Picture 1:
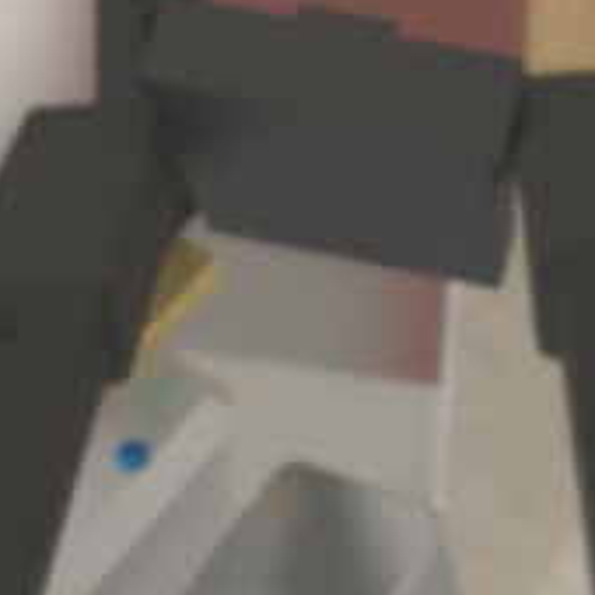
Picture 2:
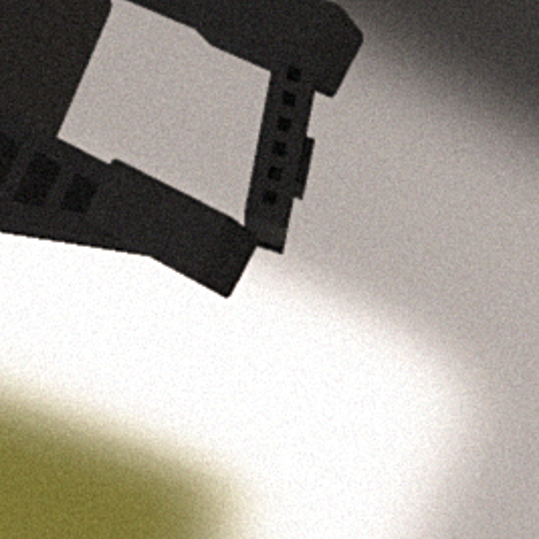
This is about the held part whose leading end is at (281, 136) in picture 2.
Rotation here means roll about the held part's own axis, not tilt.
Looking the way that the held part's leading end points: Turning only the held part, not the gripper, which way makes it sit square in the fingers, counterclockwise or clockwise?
Counterclockwise
